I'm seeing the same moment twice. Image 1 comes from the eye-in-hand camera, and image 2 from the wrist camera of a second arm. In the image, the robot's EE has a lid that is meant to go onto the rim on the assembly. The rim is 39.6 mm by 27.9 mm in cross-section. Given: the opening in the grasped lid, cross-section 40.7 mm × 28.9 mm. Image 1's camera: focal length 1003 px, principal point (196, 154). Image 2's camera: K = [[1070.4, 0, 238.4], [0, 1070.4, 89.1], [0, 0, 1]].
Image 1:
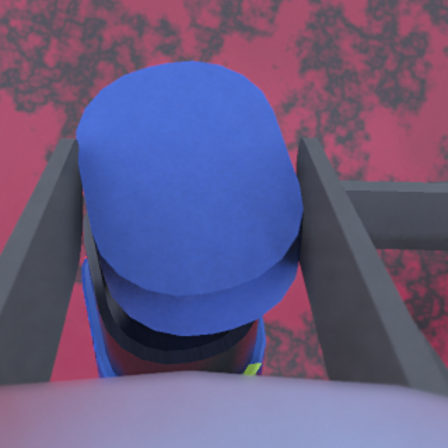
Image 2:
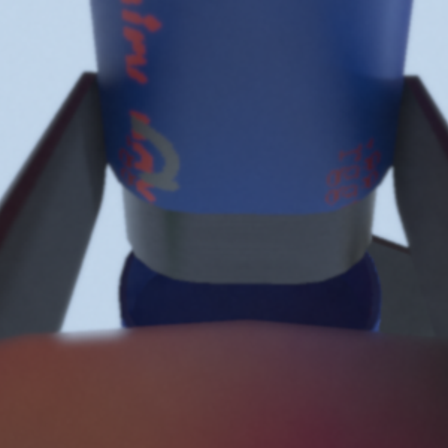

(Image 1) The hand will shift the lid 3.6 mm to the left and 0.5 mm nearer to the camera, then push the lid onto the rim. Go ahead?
Not yet. Swing the lid's rear end 4 deg to the right, pivoting on its leading end. Then make that move, and guide it straight on.
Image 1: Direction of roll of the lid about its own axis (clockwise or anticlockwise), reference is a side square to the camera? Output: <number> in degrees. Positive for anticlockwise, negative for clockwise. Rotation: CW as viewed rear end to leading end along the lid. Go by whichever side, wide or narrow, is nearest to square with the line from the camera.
7
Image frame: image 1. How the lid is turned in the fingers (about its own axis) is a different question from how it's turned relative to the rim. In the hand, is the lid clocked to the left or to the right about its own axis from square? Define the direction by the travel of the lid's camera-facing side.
right
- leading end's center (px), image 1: (191, 214)
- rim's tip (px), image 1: (170, 258)
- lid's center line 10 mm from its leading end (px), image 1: (187, 179)
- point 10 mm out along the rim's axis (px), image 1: (169, 227)
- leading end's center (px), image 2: (249, 286)
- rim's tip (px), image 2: (248, 215)
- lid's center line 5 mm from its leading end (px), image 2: (249, 304)
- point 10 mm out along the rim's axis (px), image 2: (248, 257)
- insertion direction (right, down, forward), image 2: [0.00, -0.77, -0.64]
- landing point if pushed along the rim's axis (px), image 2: (250, 232)
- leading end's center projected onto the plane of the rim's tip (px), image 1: (191, 255)
